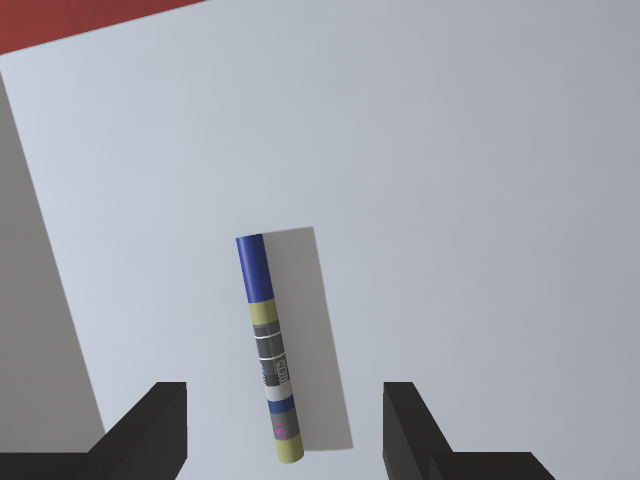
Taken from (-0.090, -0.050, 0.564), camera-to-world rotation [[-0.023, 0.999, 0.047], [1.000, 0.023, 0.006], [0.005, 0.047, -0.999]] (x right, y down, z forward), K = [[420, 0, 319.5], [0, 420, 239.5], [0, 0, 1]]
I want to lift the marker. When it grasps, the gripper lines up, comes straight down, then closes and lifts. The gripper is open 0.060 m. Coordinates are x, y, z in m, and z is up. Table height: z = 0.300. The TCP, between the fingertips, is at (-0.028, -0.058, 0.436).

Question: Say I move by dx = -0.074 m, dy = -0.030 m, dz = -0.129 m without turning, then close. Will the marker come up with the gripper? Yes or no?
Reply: No

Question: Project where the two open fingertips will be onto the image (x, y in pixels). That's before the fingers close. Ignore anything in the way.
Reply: (204, 198) and (303, 198)

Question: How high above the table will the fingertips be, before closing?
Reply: 0.007 m

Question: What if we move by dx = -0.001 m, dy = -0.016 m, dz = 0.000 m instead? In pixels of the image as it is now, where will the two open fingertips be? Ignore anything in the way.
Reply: (138, 412) and (331, 411)

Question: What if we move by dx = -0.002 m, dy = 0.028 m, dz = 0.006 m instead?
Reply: (277, 421) and (479, 421)

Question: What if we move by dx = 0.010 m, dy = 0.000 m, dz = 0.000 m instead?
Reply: (188, 448) and (381, 447)

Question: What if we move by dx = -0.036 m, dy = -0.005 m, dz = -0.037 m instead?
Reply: (206, 283) and (358, 283)

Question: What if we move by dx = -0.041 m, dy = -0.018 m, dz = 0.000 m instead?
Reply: (131, 284) and (327, 284)

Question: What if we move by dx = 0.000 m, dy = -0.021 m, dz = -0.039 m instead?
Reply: (167, 370) and (316, 370)

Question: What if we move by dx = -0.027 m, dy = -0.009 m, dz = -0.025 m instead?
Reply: (184, 311) and (348, 311)
